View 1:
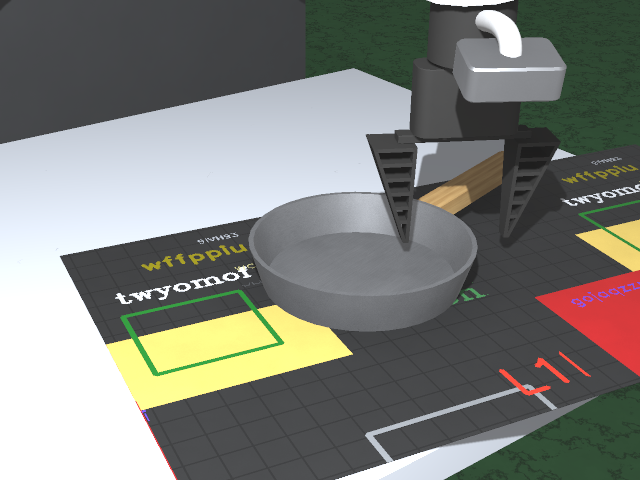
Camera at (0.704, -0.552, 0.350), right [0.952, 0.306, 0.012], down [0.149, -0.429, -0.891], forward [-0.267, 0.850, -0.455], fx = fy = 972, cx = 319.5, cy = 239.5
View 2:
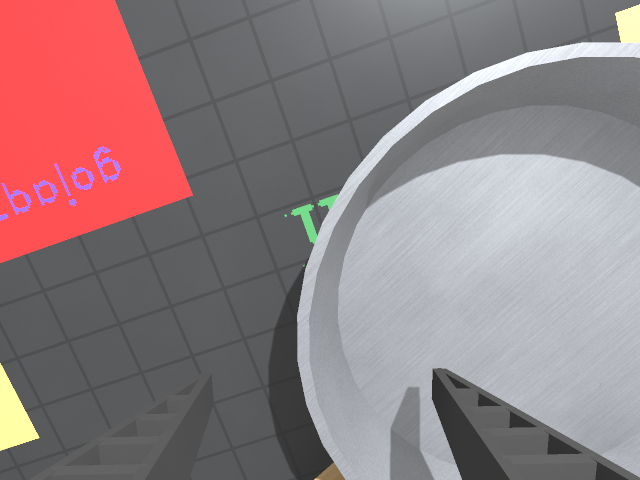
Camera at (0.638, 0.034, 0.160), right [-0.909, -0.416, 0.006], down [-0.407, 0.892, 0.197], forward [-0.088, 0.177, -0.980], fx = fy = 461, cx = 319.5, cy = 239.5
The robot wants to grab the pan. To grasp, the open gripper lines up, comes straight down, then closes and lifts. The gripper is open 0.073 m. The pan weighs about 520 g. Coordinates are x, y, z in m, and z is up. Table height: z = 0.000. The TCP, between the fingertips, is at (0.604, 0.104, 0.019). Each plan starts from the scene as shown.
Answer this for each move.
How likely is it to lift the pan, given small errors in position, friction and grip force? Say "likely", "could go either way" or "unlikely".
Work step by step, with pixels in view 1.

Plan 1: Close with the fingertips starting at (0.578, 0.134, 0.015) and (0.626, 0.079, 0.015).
Open fingertips: (429, 221) and (477, 261)
Their height above the table: 0.015 m
Way in: a finger hits the pan at (475, 243).
Answer: unlikely

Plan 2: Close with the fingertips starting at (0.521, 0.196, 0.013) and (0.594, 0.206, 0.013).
Open fingertips: (379, 183) and (464, 190)
Their height above the table: 0.013 m
Way in: a finger hits the pan at (469, 171).
Answer: unlikely
